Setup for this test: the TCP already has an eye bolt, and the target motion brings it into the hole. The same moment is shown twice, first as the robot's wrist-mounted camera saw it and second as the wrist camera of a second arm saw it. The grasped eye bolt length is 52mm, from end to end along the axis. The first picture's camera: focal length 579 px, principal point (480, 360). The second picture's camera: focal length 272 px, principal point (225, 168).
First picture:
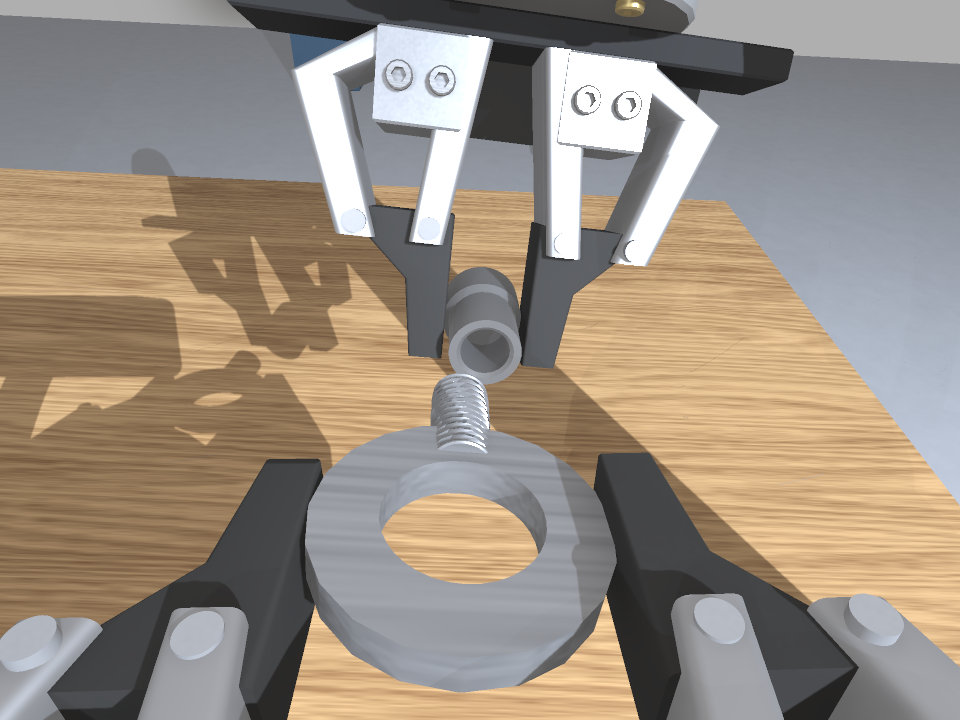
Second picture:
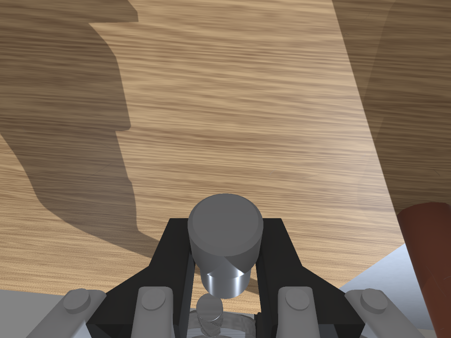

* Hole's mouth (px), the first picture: (485, 353)
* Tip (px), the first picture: (459, 395)
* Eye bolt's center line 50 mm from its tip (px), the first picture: (462, 658)
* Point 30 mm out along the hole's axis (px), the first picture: (493, 439)
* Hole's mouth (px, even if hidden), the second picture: (225, 273)
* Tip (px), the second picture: (209, 306)
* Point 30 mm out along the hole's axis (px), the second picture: (225, 309)
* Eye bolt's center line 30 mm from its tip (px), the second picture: (212, 332)
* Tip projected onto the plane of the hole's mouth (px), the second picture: (206, 280)
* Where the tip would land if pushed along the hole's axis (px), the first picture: (459, 341)
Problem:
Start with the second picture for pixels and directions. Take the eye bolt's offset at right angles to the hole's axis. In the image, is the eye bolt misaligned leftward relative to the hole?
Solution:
Yes
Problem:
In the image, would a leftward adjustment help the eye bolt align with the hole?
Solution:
No
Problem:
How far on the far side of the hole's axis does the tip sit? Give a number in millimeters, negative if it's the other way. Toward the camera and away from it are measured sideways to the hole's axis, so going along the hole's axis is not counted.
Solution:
-1.8
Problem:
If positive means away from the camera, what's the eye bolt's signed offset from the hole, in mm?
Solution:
-1.8 mm
